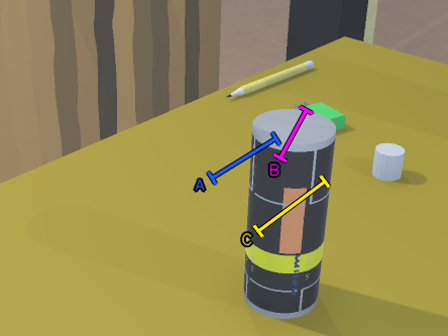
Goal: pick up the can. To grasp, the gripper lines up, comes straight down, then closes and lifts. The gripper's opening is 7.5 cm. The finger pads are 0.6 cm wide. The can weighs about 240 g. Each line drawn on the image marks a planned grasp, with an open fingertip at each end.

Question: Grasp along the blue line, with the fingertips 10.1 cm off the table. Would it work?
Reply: No
